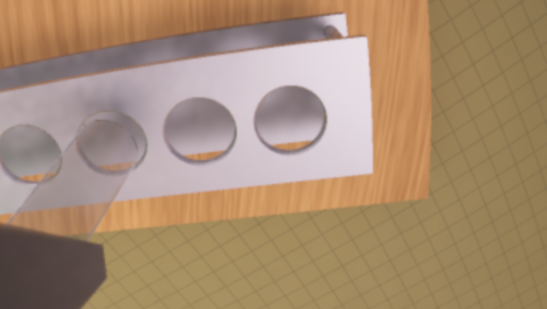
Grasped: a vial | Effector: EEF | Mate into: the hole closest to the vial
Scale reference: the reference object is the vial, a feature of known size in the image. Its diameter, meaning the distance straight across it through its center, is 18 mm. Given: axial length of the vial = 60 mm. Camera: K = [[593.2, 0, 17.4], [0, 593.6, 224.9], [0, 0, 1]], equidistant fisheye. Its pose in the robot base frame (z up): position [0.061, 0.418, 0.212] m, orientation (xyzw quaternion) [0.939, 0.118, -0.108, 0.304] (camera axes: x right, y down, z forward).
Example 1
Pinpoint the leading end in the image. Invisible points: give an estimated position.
[109, 145]
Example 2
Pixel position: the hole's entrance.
[111, 144]
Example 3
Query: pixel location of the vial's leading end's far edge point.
[103, 166]
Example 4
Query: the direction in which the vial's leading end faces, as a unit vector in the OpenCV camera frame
[0.48, -0.62, 0.62]
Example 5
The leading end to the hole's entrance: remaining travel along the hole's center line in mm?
12.6 mm
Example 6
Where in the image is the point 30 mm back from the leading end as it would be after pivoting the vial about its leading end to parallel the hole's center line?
[90, 201]
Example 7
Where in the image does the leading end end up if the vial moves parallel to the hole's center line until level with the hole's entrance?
[115, 127]
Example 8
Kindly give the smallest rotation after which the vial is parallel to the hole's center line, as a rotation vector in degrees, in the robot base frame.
[-11, 11, 0]
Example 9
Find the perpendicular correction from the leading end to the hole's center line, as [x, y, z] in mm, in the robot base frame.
[0.1, -5.7, 0.0]
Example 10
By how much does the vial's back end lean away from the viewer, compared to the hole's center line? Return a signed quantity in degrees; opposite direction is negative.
12
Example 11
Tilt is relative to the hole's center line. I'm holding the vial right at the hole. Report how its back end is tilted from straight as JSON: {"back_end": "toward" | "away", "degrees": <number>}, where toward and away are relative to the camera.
{"back_end": "away", "degrees": 12}
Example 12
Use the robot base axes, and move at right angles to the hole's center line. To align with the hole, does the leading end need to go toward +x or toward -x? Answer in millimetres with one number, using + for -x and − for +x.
-0.1
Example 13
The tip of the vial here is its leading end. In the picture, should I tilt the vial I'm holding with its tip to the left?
Yes
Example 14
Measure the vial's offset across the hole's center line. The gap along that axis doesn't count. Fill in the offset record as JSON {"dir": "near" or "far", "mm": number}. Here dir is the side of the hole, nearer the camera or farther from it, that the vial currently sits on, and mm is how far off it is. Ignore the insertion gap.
{"dir": "near", "mm": 5.7}
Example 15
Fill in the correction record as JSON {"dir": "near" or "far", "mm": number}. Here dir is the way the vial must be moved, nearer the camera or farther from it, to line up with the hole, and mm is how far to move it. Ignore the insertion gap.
{"dir": "far", "mm": 5.7}
